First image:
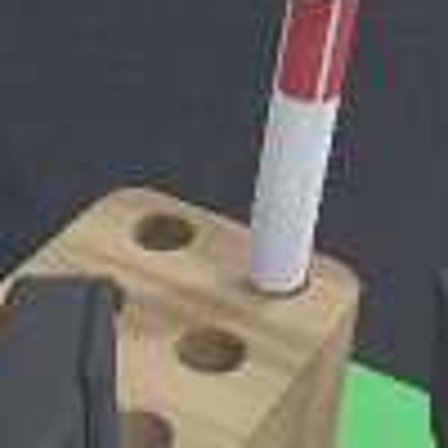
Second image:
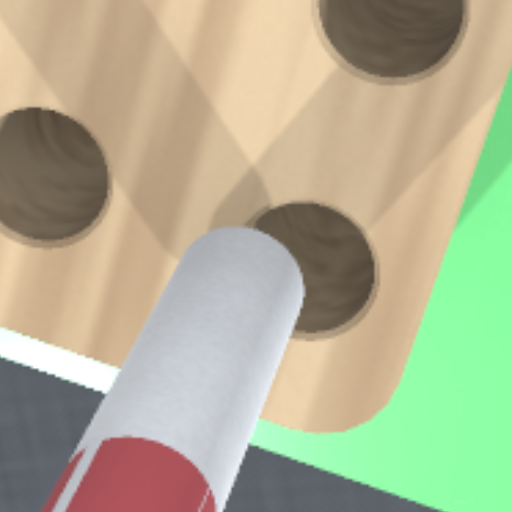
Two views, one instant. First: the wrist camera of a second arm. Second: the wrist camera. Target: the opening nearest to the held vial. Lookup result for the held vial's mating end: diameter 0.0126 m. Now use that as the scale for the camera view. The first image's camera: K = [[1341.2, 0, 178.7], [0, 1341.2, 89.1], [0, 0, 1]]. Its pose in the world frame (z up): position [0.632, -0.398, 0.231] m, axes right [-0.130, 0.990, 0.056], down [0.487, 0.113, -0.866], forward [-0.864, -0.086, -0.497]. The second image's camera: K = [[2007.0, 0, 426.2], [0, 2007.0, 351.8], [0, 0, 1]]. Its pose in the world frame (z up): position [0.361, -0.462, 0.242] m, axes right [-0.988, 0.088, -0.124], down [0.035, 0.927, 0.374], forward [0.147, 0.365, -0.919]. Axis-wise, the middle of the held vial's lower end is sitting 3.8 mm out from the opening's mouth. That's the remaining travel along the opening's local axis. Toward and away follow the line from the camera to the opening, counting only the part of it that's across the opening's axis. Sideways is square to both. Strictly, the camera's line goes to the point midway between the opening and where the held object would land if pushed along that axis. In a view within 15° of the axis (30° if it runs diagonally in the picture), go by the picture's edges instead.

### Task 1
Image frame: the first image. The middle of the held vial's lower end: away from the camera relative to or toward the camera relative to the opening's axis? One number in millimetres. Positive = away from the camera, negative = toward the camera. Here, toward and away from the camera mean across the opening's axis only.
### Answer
-5.6

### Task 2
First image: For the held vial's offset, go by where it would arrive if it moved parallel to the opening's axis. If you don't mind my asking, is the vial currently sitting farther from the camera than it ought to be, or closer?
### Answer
closer

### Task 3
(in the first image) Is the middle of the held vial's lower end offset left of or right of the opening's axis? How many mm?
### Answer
0.3 mm left

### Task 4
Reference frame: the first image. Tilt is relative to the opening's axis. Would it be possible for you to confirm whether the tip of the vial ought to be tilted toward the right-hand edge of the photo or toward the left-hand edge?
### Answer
It ought to be tilted toward the right-hand edge.

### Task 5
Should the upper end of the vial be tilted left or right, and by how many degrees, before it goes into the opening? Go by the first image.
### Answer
Left, 3 degrees

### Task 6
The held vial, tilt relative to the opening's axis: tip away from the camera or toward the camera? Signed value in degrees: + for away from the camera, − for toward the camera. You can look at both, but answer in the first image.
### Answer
-1

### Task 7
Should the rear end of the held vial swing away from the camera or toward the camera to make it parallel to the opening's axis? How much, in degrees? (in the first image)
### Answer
1° toward
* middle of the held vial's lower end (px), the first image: [273, 277]
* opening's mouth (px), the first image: [275, 275]
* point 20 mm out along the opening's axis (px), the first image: [283, 197]
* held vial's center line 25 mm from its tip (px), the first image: [291, 175]
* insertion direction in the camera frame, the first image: [-0.06, 0.87, 0.50]
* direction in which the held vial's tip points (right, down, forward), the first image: [-0.11, 0.87, 0.48]
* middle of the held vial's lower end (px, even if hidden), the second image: [241, 282]
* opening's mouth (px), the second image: [305, 270]
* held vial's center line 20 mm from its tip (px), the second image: [201, 369]
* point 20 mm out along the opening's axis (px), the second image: [265, 344]
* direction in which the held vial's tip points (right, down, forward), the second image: [0.10, -0.42, 0.90]
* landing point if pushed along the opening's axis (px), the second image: [249, 269]
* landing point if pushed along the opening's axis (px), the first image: [271, 291]

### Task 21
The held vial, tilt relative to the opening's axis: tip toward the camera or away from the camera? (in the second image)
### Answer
toward

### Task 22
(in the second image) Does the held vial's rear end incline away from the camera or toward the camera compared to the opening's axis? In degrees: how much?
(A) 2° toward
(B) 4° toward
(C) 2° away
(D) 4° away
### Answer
C
